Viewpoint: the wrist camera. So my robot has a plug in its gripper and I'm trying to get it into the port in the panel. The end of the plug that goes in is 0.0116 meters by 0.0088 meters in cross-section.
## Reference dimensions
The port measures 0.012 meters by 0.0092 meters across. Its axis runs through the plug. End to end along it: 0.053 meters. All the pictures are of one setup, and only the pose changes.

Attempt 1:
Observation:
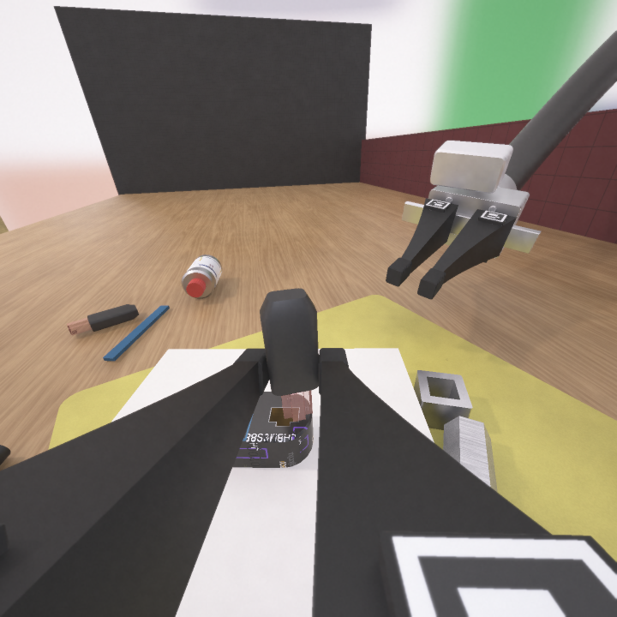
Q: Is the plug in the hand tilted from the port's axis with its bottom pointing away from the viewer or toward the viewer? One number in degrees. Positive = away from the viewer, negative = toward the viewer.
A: -1

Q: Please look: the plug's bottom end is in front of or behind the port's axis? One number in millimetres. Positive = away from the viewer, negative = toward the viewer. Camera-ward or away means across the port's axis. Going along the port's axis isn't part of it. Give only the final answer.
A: -2.6
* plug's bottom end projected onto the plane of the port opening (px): [298, 417]

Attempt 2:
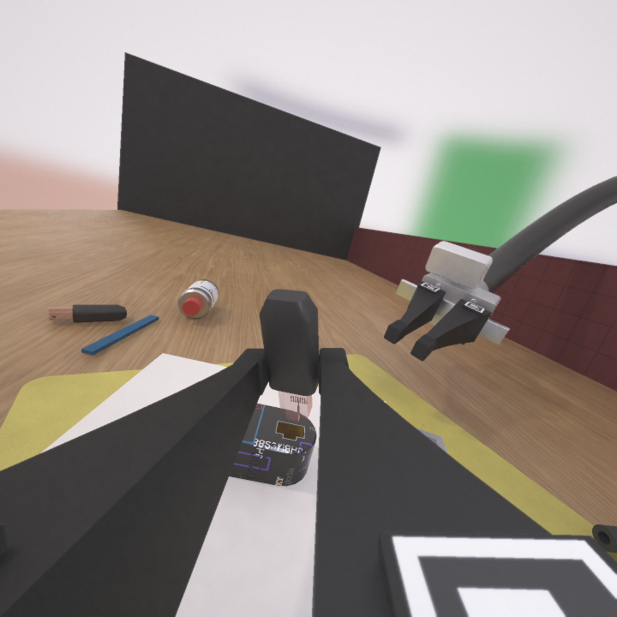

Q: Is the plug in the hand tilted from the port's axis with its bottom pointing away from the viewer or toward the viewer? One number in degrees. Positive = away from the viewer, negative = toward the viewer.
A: 15

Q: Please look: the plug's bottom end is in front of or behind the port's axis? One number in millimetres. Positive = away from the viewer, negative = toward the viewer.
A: -2.7
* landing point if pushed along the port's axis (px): [290, 434]

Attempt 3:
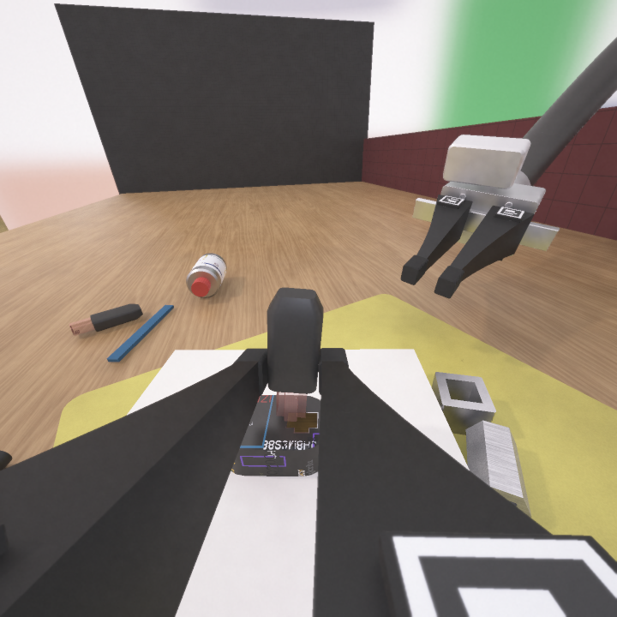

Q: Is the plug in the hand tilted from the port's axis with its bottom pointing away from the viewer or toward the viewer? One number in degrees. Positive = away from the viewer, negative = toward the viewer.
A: -2

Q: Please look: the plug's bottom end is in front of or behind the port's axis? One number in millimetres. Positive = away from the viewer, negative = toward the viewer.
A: 3.8
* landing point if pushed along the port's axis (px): [291, 413]

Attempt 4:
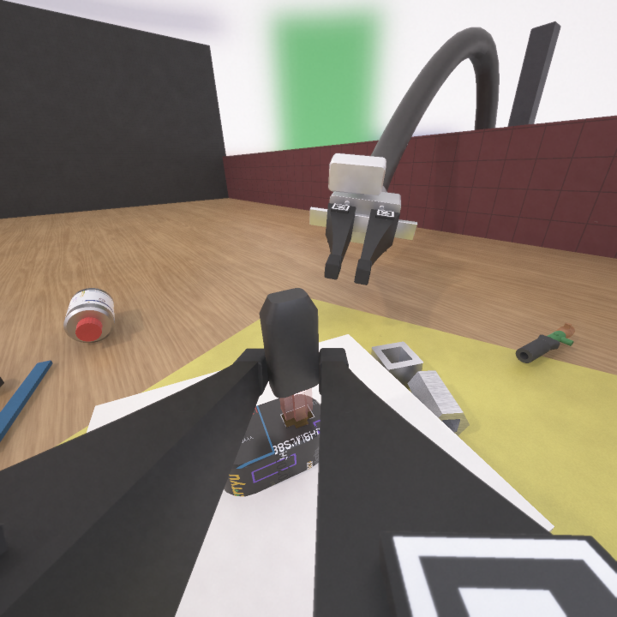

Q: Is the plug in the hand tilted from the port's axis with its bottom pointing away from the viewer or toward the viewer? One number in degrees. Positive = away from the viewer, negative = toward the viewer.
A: 2

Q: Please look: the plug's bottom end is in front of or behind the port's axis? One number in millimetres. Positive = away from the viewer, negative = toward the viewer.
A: 0.1
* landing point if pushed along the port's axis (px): [297, 415]

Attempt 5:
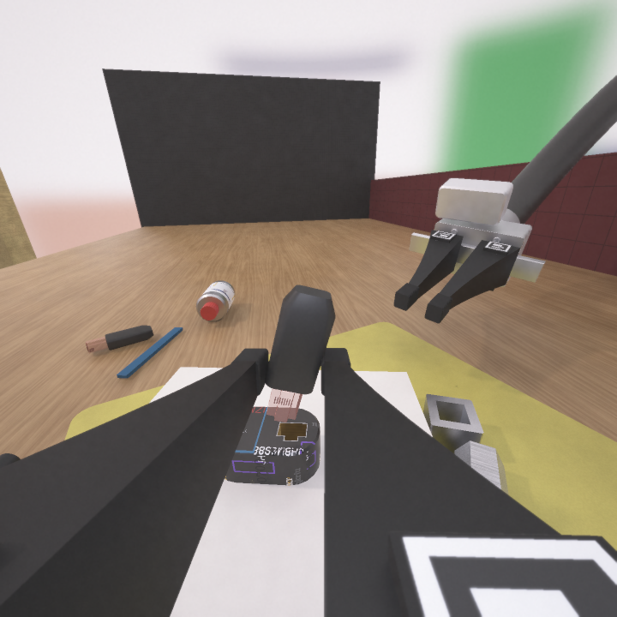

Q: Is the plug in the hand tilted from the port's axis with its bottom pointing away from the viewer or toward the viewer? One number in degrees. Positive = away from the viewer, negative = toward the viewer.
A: 3

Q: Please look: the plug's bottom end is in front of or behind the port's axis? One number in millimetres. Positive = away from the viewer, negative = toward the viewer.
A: -2.0
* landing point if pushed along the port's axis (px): [283, 434]

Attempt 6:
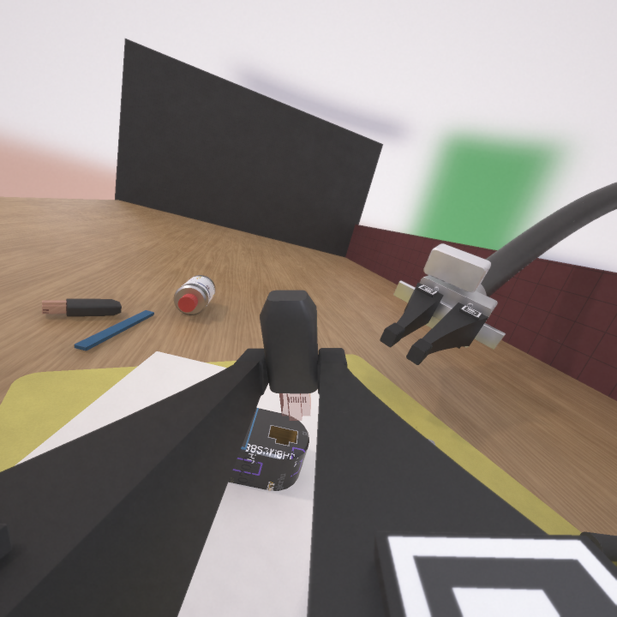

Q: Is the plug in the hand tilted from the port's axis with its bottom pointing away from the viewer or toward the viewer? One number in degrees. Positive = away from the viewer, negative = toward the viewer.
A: 15

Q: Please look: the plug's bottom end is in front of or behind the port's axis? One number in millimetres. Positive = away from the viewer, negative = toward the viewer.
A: -1.2
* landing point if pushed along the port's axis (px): [288, 438]

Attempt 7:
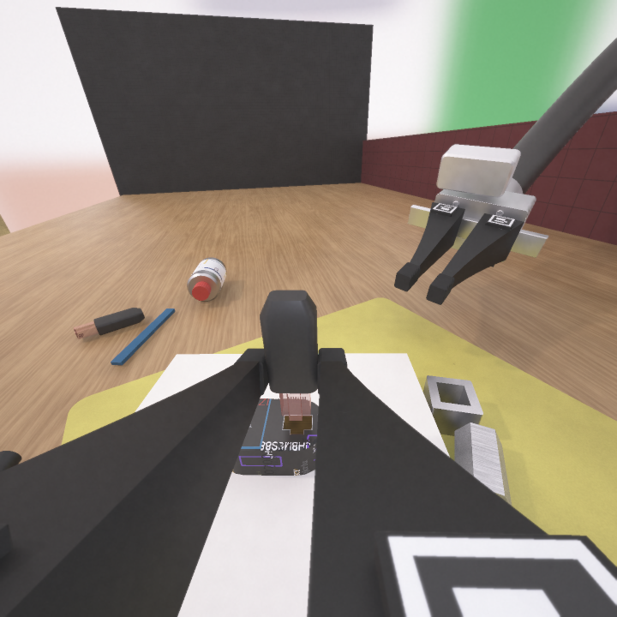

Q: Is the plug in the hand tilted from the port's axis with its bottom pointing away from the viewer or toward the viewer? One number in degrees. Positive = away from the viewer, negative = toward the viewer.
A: 0

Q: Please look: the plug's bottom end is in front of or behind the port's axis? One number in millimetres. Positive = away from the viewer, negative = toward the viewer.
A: 0.0
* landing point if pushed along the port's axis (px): [297, 422]

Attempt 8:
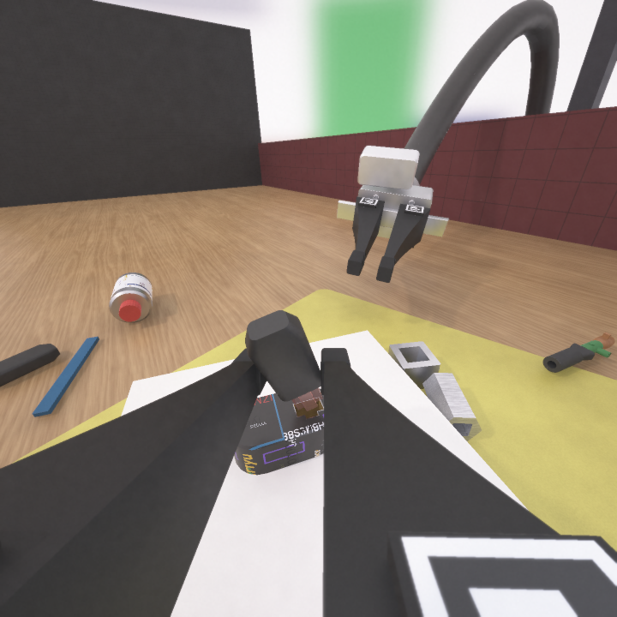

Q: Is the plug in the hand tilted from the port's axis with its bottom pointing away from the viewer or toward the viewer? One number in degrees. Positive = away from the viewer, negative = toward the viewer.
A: 19

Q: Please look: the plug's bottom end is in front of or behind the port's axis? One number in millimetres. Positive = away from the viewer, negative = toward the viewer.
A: -0.1
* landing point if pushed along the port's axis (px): [308, 407]
